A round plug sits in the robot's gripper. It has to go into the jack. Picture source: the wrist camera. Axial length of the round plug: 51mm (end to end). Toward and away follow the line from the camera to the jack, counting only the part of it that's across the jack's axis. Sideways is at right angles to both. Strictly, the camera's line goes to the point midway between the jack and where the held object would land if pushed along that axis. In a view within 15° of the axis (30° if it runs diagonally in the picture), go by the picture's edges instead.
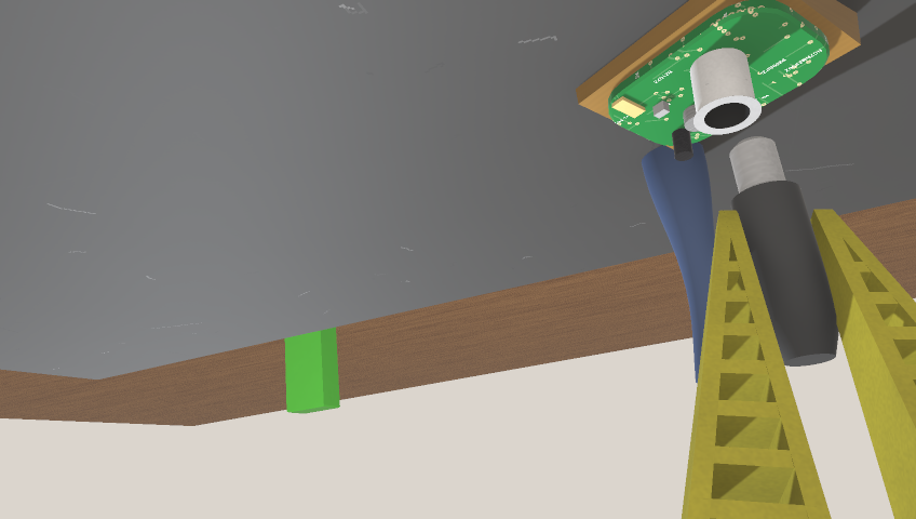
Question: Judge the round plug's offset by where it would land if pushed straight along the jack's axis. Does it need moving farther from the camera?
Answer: Yes.
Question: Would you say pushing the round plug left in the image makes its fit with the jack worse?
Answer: No
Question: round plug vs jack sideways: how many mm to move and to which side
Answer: 4 mm, left
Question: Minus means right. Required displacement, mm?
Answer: 4 mm
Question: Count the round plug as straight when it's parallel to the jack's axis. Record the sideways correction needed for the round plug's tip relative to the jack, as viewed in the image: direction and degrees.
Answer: Right, 3°
